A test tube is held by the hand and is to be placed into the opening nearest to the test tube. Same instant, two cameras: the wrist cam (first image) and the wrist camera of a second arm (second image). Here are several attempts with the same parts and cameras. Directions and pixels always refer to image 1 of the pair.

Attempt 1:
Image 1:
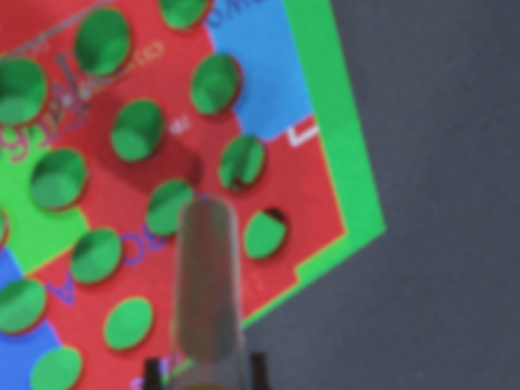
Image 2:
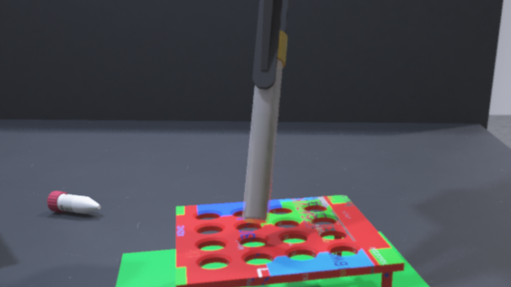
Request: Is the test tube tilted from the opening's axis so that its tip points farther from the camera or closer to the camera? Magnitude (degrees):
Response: Farther, 25.6°
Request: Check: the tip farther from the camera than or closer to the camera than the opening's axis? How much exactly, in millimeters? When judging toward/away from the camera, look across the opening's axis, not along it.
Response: Farther, 0.1 mm
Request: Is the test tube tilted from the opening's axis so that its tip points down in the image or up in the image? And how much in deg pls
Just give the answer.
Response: Up, 19.5°
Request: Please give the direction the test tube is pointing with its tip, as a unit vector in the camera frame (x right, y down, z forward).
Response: [-0.06, -0.56, 0.83]

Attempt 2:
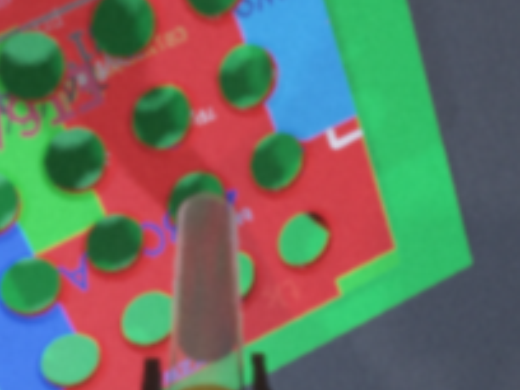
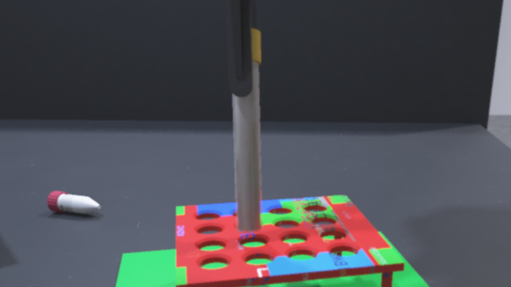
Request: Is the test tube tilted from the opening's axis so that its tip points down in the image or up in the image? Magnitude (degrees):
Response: Up, 3.5°
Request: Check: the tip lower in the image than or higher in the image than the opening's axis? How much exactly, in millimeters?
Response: Lower, 1.7 mm
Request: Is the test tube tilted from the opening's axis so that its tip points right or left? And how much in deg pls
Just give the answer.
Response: Right, 19.6°
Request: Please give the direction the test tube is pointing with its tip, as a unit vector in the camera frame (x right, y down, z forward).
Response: [-0.06, -0.56, 0.83]

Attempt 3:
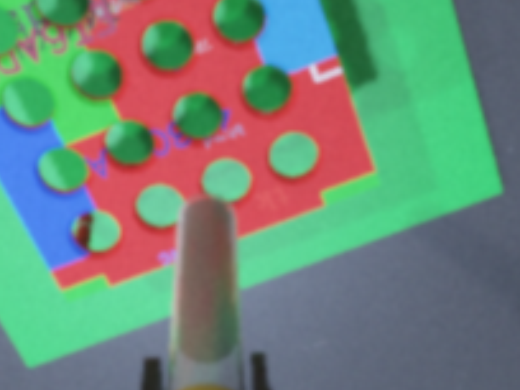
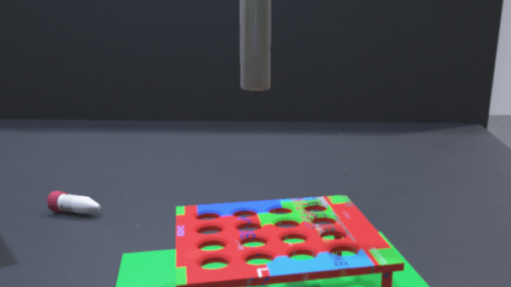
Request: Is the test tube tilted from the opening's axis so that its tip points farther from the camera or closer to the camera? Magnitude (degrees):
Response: Farther, 1.9°
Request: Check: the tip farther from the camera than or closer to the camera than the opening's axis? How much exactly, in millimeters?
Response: Closer, 3.9 mm
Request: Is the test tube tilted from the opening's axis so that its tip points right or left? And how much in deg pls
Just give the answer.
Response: Right, 1.5°
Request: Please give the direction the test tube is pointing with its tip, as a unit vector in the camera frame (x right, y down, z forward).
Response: [-0.06, -0.56, 0.83]

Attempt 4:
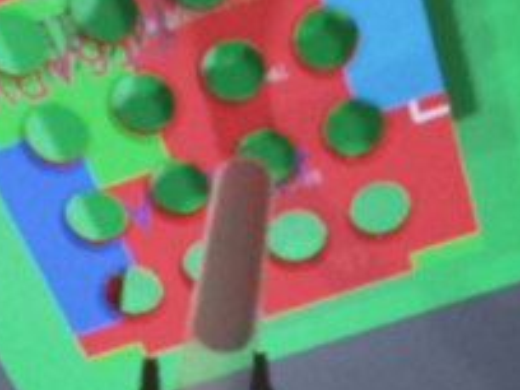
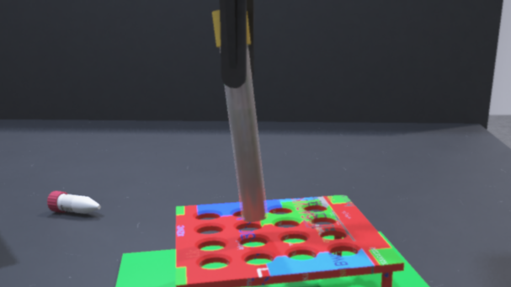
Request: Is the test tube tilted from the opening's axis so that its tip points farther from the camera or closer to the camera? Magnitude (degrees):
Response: Closer, 5.5°
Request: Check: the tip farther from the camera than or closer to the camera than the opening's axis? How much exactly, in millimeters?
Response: Closer, 0.5 mm
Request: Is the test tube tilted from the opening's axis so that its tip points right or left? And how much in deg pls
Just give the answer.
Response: Right, 6.5°
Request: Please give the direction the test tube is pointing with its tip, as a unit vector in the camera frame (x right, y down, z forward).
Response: [0.05, -0.67, 0.74]

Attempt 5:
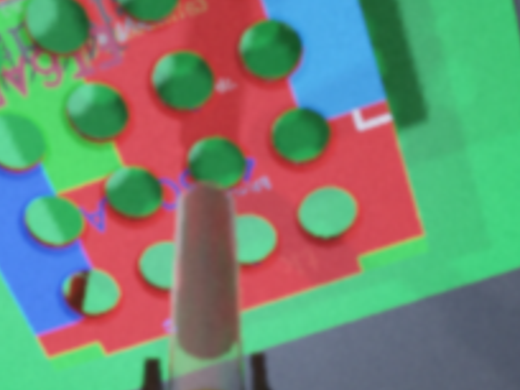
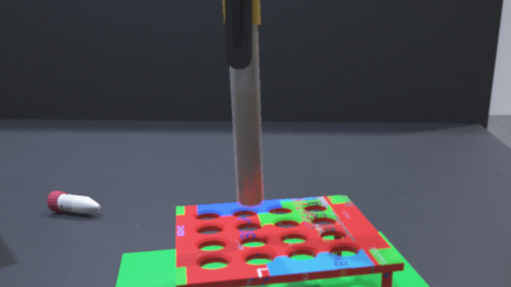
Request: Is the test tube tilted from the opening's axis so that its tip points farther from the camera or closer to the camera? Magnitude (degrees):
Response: 0.0°
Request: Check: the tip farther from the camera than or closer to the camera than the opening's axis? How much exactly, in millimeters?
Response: Farther, 1.2 mm
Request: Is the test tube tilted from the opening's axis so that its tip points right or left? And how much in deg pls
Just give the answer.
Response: 0.0°
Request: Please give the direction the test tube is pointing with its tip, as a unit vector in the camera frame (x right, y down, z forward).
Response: [-0.06, -0.59, 0.80]
